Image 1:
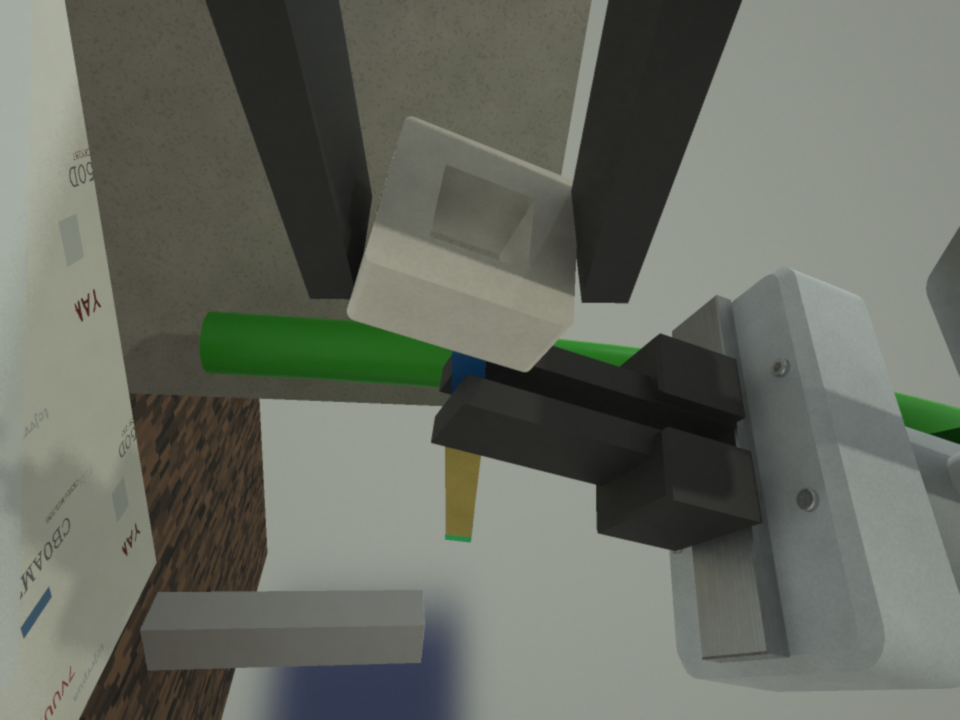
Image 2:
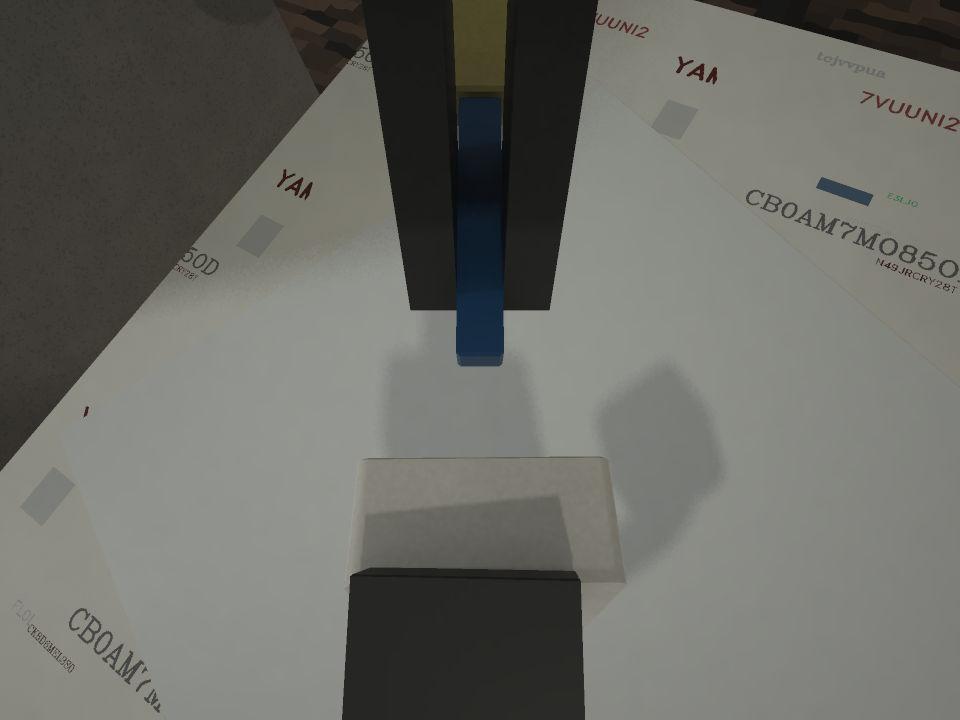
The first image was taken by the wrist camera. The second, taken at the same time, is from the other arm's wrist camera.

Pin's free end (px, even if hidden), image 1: [471, 339]
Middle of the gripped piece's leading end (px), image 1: [454, 273]
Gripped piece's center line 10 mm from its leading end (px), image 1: [474, 236]
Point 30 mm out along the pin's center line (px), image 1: [477, 232]
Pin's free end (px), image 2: [479, 361]
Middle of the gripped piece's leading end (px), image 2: [482, 500]
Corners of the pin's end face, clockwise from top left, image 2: [459, 356], [500, 356], [498, 366], [461, 366]
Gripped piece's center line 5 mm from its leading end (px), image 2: [482, 535]
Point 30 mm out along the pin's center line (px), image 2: [479, 577]
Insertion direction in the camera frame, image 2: [0.00, -0.96, 0.26]
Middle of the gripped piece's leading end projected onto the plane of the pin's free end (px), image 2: [481, 367]
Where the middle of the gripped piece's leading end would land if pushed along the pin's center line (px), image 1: [453, 338]

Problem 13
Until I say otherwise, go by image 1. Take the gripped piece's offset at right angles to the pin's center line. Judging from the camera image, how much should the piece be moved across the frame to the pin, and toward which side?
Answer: 3.5 mm toward the right

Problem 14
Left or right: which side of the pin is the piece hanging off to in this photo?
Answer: left

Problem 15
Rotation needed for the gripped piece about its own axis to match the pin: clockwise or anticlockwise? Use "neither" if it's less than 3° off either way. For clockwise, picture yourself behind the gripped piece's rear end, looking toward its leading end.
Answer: neither

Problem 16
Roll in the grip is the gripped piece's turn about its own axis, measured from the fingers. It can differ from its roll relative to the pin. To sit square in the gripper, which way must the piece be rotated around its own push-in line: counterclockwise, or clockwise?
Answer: It must be rotated counterclockwise, by 7 degrees.

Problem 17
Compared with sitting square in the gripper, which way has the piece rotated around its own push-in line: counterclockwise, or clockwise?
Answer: It has rotated clockwise, by 7 degrees.

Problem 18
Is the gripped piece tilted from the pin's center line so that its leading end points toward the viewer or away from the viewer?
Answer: Away

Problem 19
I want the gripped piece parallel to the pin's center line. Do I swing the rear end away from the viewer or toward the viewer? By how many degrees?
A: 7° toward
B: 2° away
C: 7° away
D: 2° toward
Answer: B

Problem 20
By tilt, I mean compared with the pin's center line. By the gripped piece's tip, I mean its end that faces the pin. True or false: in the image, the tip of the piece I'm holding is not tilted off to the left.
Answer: False

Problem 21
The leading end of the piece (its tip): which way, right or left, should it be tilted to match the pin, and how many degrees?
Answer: Right, 18°

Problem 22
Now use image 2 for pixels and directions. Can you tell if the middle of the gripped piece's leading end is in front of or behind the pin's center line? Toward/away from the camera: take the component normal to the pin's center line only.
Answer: Behind

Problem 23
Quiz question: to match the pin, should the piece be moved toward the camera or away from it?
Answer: Toward it

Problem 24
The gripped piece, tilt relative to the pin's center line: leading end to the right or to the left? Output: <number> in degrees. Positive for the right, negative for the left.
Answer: -1
